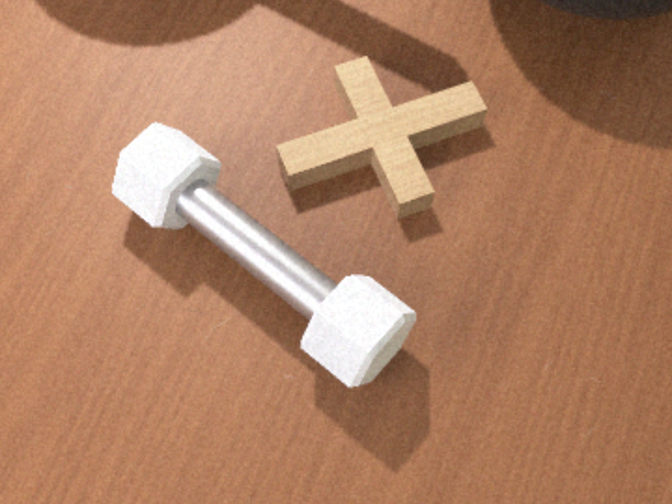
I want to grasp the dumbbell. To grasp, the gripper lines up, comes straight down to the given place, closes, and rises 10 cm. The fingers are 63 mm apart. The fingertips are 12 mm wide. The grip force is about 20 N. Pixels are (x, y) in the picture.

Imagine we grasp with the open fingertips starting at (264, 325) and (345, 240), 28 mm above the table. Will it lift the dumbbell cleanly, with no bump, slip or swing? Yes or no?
No
